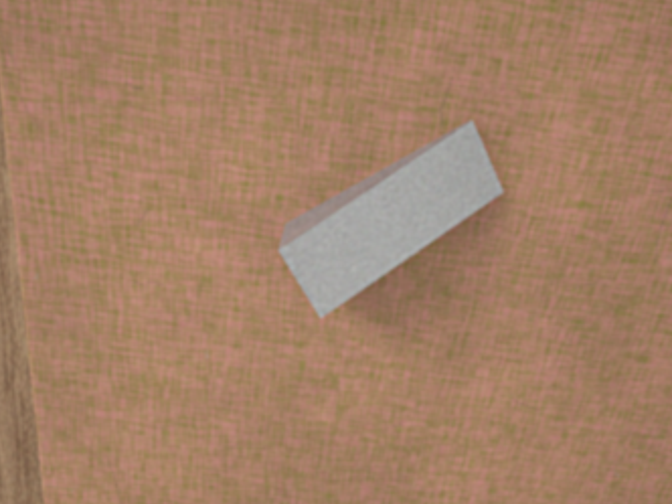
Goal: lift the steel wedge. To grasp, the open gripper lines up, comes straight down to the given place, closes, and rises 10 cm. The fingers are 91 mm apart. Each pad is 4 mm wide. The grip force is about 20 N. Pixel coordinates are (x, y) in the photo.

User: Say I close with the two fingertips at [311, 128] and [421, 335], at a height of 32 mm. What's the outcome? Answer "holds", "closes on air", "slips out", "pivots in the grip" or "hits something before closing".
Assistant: closes on air
